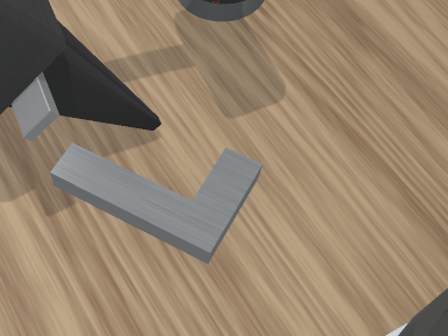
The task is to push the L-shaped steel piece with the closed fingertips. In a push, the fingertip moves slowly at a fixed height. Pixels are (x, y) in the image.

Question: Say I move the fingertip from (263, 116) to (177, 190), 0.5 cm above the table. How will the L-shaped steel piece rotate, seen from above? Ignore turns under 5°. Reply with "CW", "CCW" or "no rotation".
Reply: no rotation
